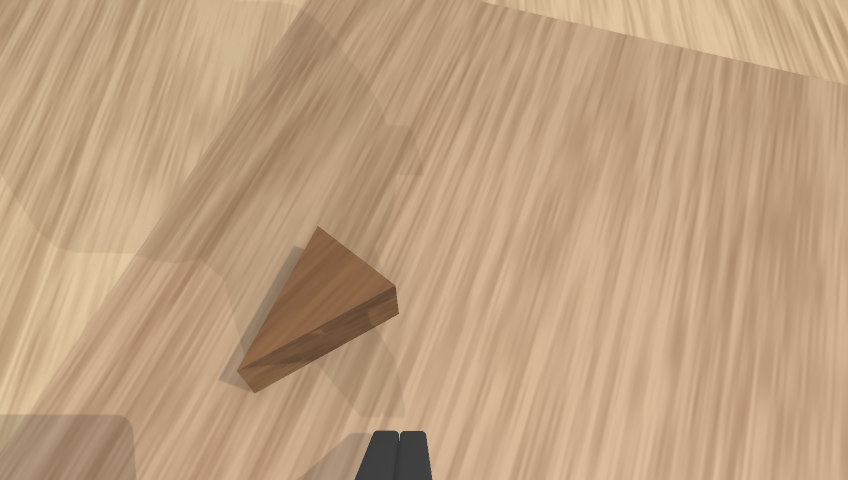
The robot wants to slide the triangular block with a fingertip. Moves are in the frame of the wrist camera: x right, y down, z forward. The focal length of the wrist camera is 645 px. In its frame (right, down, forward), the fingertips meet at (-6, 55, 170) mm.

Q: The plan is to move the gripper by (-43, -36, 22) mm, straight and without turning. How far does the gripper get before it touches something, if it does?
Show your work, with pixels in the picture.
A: Path of the gripper's tip: (399, 448) to (257, 303)
Height above the table: 12 mm to 12 mm
After 34 mm, a finger hits the triangular block at (292, 347).
Answer: About 34 mm
